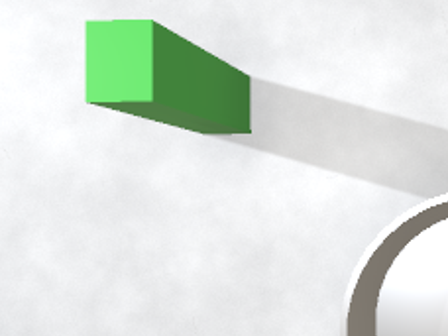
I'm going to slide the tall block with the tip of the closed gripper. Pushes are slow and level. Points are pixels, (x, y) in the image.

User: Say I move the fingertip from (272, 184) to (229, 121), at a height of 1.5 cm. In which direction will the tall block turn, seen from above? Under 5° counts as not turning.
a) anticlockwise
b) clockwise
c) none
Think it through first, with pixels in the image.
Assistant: In the image, it goes mostly up.
The center of mass is at (182, 87). Projected to the push's height, it's at (215, 100).
The push's line passes through the center of mass.
Pushing up, through the center of mass, slides it with almost no turn.
Answer: c
